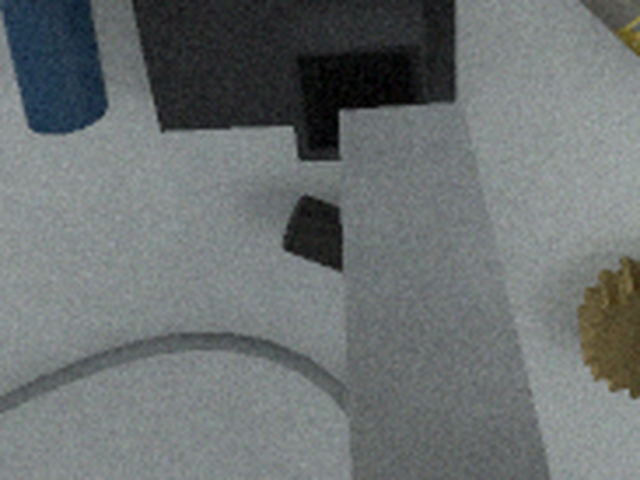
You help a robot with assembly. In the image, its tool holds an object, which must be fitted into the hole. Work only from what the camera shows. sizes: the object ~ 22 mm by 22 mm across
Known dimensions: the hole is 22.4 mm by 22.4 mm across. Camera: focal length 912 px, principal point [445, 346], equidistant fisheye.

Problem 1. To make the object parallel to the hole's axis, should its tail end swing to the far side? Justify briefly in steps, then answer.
Leading end at [402, 157]
50 mm back along its center line: [426, 341]
If it were straight, that would be at [388, 351]
The difference has a component of 12.3 px to the near side
At about 4.8 px/mm, that's 12.3 / 4.8 = 2.6 mm
Its tail end leans asin(2.6 / 50) = 3° that way, so its leading end points to the far side
Answer: Yes

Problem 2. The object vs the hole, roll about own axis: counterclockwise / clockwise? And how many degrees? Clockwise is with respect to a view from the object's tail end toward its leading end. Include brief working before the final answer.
Across its leading end, its midline runs from [344, 162] to [461, 153]
Matched to the hole, that would run from [344, 162] to [461, 153]
So it's rolled about 0°
Answer: 0°

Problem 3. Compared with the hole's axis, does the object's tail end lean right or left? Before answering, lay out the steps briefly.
Leading end at [402, 157]
50 mm back along its center line: [426, 341]
If it were straight, that would be at [388, 351]
The difference has a component of 36.7 px right
At about 6.87 px/mm, that's 36.7 / 6.87 = 5.3 mm
Its tail end leans asin(5.3 / 50) = 6° that way, so its leading end points left
Answer: Right

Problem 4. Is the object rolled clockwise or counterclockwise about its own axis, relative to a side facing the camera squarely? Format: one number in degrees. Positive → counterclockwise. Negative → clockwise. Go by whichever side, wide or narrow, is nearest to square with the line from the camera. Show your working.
Across its leading end, its midline runs from [344, 162] to [461, 153]
Square to the camera, that would run from [344, 165] to [461, 150]
So it's rolled about 4° clockwise
Answer: -4

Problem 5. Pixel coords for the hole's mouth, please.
[356, 105]

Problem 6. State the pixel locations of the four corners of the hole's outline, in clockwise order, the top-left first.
[296, 59], [409, 56], [413, 150], [308, 152]

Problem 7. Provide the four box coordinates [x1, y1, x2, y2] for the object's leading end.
[339, 102, 461, 210]

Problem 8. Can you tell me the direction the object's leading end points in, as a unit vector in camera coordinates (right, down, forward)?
[-0.11, -0.69, 0.72]

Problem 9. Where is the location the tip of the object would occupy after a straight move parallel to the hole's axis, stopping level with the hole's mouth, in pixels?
[406, 107]
